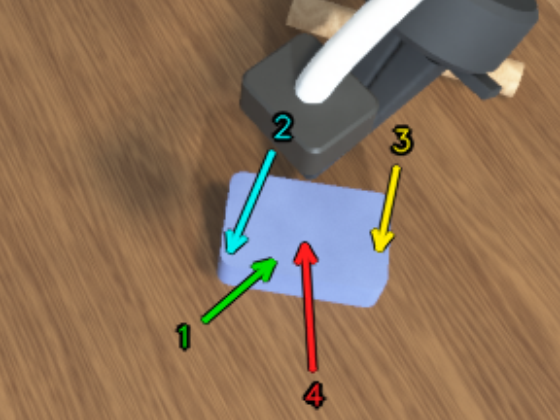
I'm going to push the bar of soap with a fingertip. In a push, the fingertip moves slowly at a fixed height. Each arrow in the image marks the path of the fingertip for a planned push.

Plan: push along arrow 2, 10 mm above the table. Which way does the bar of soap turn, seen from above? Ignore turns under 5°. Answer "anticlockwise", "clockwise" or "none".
anticlockwise

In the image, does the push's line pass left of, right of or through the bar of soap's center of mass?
Left of it

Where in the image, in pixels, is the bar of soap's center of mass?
[303, 238]

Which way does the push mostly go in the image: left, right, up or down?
down
